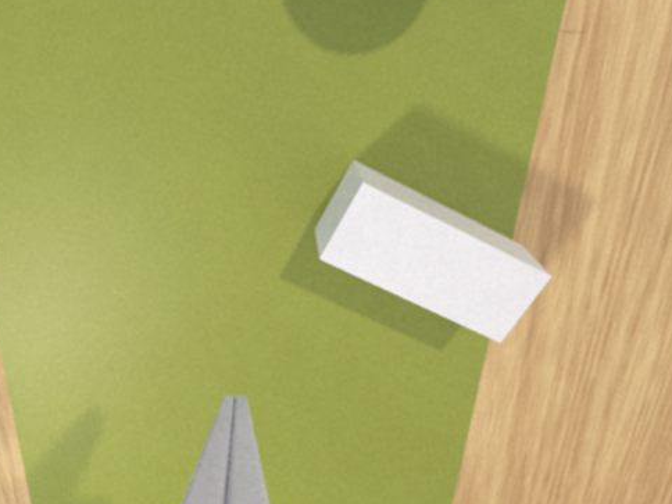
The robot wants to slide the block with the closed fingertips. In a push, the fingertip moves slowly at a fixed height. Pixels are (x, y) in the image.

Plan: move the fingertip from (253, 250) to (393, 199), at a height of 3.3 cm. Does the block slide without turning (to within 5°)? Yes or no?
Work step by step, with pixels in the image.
In the image, it goes mostly right.
The center of mass is at (427, 251). Projected to the push's height, it's at (431, 259).
The push's line passes above the center of mass.
Pushing right, above the center of mass, turns it clockwise.
Answer: No
